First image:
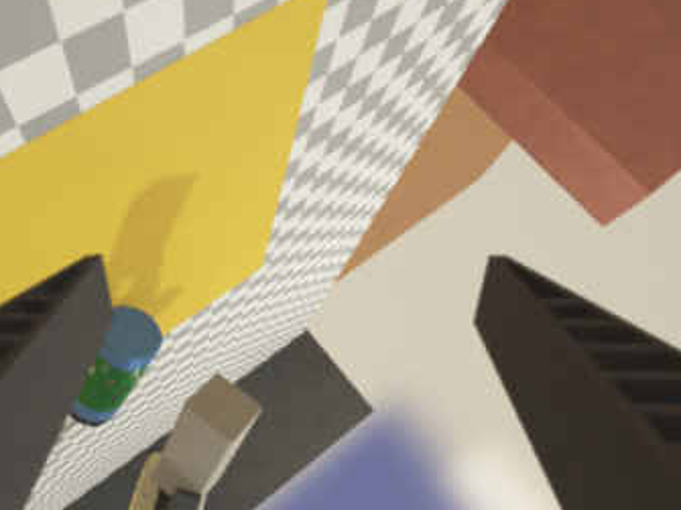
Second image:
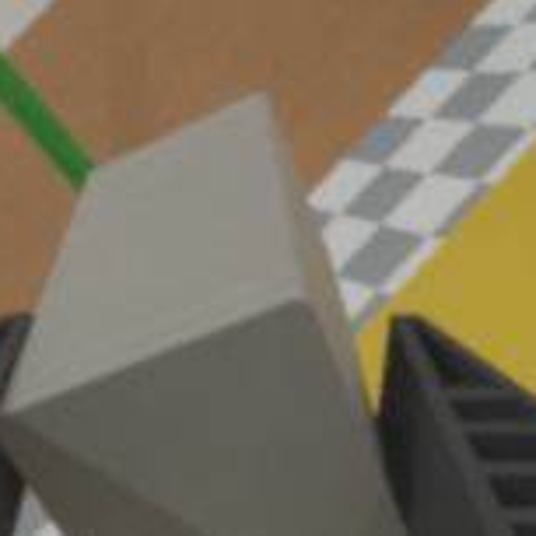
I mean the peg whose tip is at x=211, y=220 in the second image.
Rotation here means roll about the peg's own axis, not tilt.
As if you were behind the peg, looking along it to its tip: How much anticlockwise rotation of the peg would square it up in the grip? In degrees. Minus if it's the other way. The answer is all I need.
-24.3

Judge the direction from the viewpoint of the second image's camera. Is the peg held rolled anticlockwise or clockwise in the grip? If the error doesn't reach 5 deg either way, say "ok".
anticlockwise

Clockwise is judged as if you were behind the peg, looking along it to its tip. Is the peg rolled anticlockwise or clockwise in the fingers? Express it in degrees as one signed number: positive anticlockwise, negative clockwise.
24.3

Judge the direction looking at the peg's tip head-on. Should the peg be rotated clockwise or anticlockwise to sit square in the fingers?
anticlockwise
